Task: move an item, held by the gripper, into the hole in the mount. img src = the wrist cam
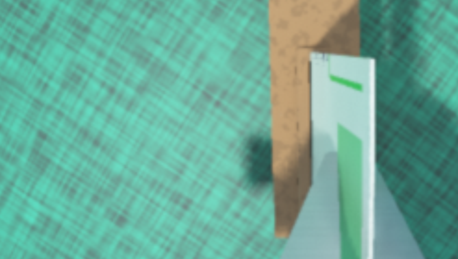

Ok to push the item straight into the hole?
No. Tilt the item's rear end 6.1 degrees left and 2.5 degrees down in the image, pivoting on its tip. Move the item 3 mm down in the image. Then guide it straight in.
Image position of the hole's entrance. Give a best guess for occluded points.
(312, 139)
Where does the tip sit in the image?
(313, 132)
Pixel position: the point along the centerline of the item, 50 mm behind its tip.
(339, 161)
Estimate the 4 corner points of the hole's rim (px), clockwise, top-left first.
(308, 62), (314, 62), (315, 213), (310, 213)
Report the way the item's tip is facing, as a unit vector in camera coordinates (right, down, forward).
[-0.11, -0.24, 0.96]
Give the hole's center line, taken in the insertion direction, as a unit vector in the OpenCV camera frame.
[0.00, -0.28, 0.96]
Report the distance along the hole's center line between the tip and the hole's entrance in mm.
Hard to tell from nearly end-on: roughly 0 to 18 mm. A look from the side would help.
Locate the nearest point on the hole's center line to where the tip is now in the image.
(312, 142)
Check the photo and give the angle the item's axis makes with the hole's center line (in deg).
6.6 degrees
